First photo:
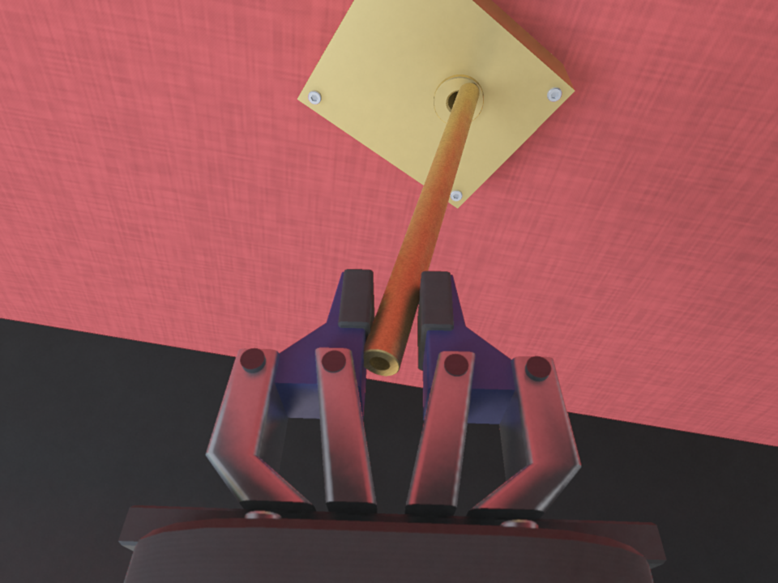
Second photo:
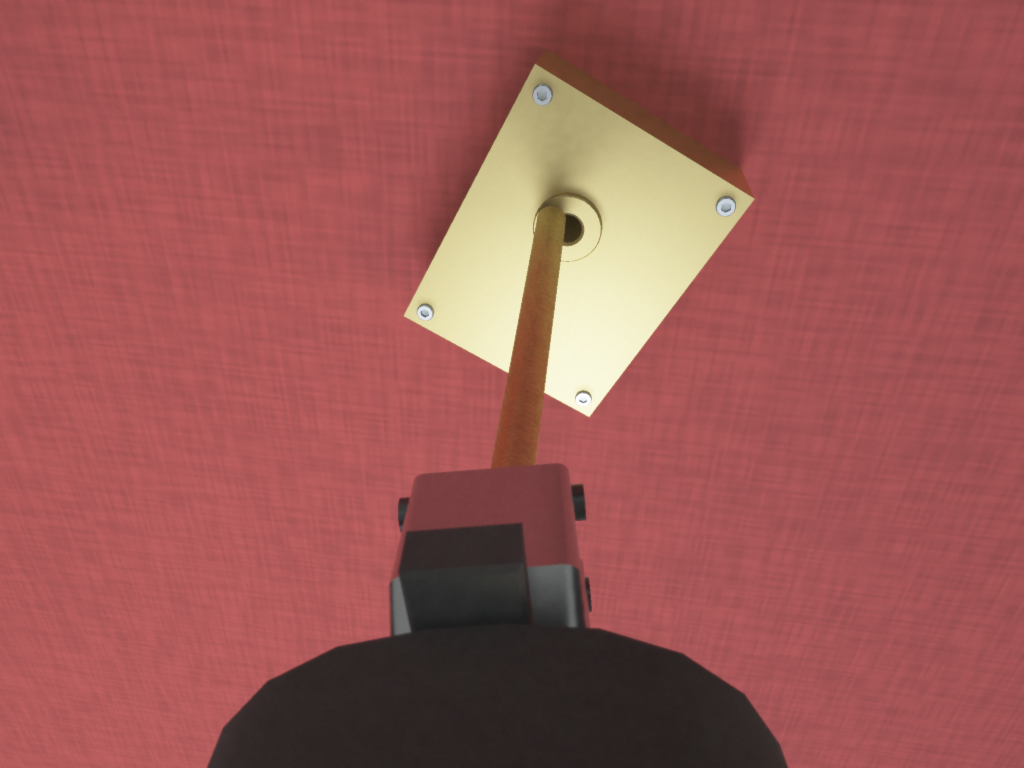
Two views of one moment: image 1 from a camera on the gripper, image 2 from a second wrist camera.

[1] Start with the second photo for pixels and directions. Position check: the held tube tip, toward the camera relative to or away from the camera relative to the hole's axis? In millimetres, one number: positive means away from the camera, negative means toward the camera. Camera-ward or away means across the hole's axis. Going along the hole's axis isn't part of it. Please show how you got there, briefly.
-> The second photo: leading end at [551, 219], hole at [567, 229]
The first photo: leading end at [468, 93], hole at [458, 102]
Let g be the gap along the axis, d the offset away from the second photo's camera, and s the offset to the right in the second photo
s ≈ -5.0 mm
In the second photo it looks -1.9 mm out along the axis: 0.34 g + 0.94 d + 0.03 s = -1.9
In the first photo it looks -3.1 mm out along the axis: 0.39 g - 0.39 d + 0.84 s = -3.1
Solving: g = 0.7 mm, d = -2.1 mm
=> -2.1
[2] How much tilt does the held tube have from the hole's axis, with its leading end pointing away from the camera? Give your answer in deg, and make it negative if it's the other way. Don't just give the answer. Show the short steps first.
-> If it were straight, the held tube would be seen about 20° from end-on
It's seen about 28° from end-on
Its rear end leans 28 - 20 = 8° away from the camera, so its leading end points toward the camera
=> -8
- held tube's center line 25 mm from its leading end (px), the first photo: [459, 121]
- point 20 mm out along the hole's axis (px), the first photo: [458, 124]
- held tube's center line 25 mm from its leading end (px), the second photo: [544, 265]
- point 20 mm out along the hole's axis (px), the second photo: [561, 255]
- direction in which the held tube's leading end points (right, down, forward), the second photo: [0.11, -0.64, 0.76]
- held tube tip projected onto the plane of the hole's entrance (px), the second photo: [551, 218]
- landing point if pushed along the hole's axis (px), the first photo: [468, 92]
